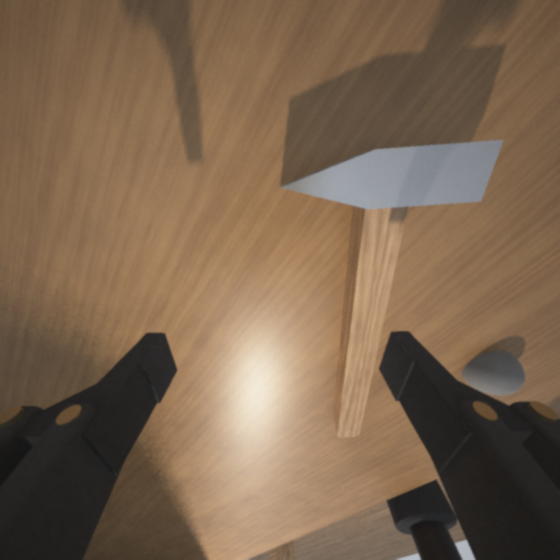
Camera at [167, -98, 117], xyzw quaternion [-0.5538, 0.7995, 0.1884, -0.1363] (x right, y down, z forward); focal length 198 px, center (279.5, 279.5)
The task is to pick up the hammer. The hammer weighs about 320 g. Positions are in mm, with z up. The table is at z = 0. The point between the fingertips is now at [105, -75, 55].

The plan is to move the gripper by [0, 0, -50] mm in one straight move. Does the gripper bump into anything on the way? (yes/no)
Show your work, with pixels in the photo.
Path of the gripper's tip: [278, 351] to [278, 292]
Height above the table: 55 mm to 5 mm
After 38 mm, a finger hits the hammer at [351, 316].
Answer: yes

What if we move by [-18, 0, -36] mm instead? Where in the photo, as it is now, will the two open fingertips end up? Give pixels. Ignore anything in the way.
[215, 327] and [360, 326]

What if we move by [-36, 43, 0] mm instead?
[143, 418] and [312, 417]

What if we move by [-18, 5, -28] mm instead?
[204, 338] and [356, 337]

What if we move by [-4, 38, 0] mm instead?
[107, 379] and [303, 377]

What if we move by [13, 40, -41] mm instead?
[136, 303] and [284, 303]

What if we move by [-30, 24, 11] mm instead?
[154, 429] and [351, 427]
